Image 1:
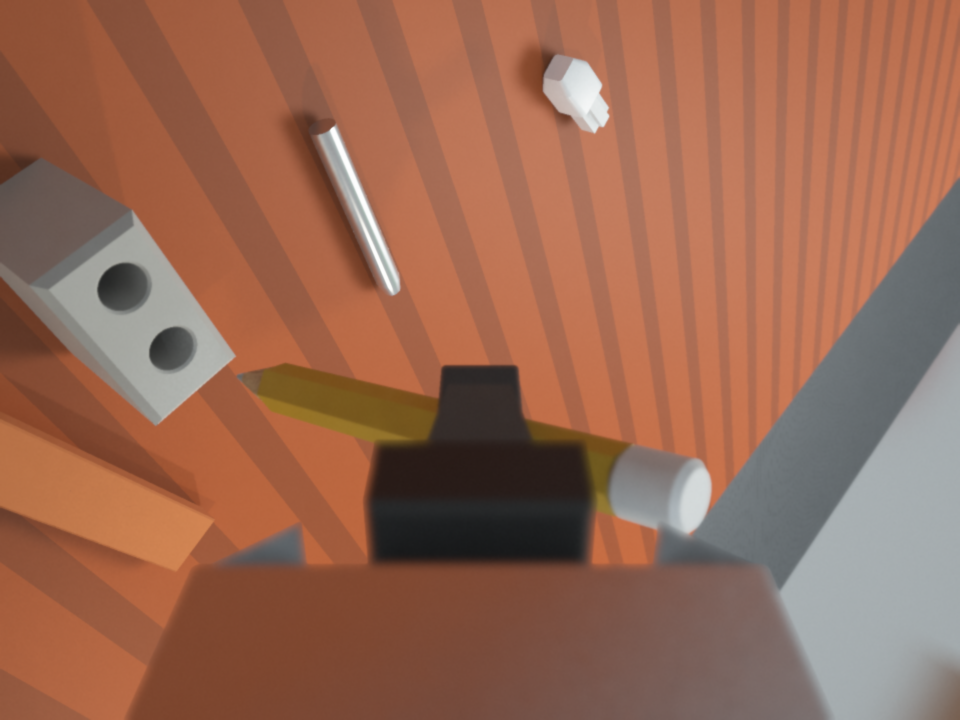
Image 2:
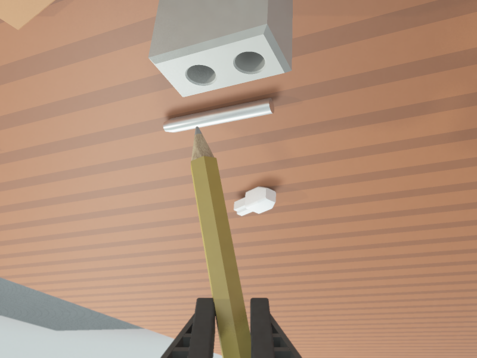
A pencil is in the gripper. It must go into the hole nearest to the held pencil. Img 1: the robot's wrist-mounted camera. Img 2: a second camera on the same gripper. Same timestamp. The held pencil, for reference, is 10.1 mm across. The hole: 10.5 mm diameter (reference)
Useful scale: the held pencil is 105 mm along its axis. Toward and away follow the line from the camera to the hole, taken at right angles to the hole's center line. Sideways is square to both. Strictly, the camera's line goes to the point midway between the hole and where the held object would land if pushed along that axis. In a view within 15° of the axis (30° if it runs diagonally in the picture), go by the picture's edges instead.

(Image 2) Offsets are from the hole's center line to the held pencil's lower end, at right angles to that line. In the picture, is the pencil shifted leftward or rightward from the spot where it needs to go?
It's shifted rightward.

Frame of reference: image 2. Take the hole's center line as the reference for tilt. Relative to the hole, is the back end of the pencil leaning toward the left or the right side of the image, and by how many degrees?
Toward the right side, 15 degrees

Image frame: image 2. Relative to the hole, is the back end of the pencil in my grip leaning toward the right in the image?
Yes

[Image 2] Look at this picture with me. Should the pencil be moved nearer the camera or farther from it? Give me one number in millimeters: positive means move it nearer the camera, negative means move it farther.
+4.4 mm
